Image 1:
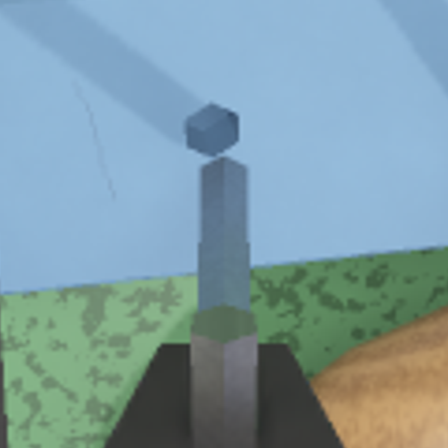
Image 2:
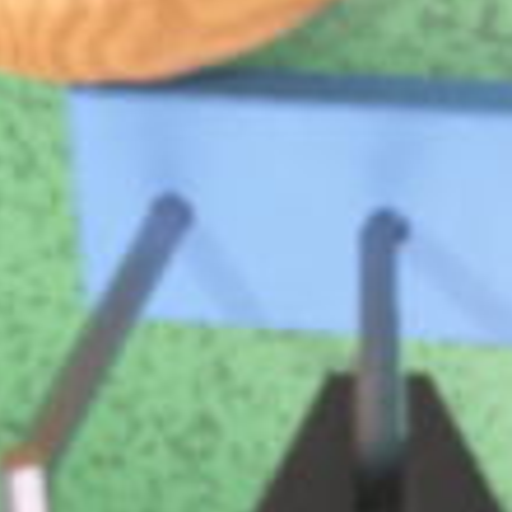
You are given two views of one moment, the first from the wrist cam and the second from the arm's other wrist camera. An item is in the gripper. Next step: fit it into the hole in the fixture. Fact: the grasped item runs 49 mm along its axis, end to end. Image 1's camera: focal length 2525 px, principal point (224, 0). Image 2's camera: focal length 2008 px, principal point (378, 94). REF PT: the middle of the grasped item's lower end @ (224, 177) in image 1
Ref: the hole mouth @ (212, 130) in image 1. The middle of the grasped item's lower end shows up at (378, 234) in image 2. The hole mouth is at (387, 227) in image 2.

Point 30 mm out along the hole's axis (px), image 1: (292, 334)
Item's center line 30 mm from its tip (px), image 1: (224, 407)
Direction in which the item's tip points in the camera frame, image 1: [0.00, -0.41, 0.91]
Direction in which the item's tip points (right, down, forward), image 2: [0.00, -0.41, 0.91]
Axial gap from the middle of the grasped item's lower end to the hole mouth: 4.4 mm
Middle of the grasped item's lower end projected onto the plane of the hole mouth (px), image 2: (386, 211)
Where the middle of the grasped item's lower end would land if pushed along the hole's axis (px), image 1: (213, 150)

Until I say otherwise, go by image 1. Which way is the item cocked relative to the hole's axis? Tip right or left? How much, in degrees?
Right, 10 degrees

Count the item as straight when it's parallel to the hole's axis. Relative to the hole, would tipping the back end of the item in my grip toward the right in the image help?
Yes

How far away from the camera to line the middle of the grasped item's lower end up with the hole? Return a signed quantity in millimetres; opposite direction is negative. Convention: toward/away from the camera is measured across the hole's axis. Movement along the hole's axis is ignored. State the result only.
-1.6
